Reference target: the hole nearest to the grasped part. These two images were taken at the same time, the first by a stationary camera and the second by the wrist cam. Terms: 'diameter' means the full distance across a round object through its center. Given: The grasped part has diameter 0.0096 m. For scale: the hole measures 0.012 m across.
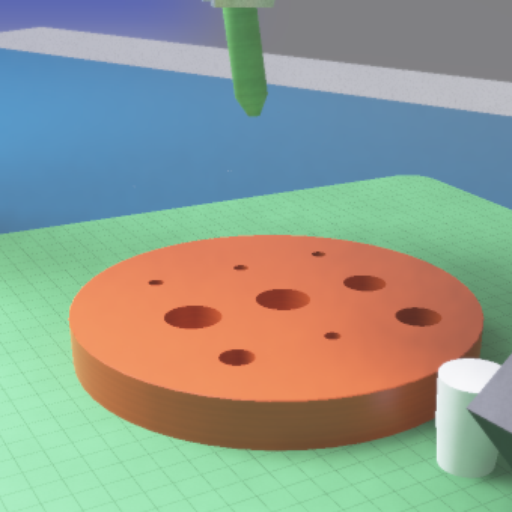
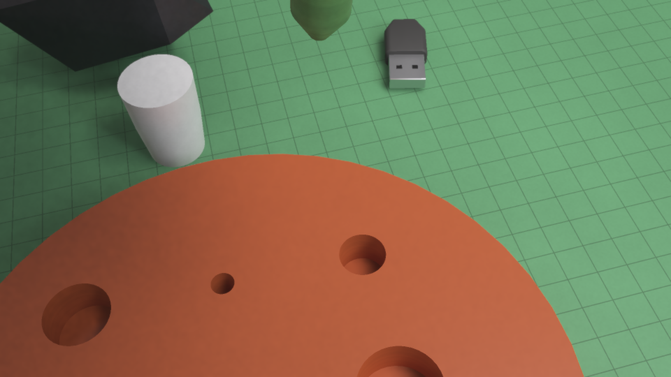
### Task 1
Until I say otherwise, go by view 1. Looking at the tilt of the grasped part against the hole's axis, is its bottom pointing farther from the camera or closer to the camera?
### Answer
Closer
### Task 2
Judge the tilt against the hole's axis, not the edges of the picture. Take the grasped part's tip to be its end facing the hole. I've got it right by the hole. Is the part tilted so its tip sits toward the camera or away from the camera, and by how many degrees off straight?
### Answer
Tip toward the camera, 5°
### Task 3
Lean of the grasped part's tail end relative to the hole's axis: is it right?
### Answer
No
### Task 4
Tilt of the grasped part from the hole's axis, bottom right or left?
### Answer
Right
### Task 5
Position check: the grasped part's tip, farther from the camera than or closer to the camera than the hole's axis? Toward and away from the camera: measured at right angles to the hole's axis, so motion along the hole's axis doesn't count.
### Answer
Farther
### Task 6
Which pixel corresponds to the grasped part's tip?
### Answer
[254, 116]
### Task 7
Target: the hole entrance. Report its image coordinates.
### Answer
[237, 357]
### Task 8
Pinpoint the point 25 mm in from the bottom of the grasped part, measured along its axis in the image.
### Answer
[242, 25]
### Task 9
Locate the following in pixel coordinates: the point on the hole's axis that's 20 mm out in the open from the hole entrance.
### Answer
[236, 300]
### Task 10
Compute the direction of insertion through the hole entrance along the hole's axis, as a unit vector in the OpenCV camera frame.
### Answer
[-0.03, 0.89, 0.45]
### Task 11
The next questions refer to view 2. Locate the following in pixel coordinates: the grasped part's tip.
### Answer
[319, 33]
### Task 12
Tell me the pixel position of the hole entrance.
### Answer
[362, 254]
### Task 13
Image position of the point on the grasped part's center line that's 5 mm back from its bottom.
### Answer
[320, 11]
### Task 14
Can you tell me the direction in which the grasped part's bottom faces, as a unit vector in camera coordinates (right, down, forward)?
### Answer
[-0.07, 0.49, 0.87]
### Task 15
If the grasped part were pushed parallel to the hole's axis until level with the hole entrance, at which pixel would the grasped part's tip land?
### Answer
[335, 265]
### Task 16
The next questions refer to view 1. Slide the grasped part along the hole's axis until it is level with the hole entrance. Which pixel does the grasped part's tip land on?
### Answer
[255, 350]
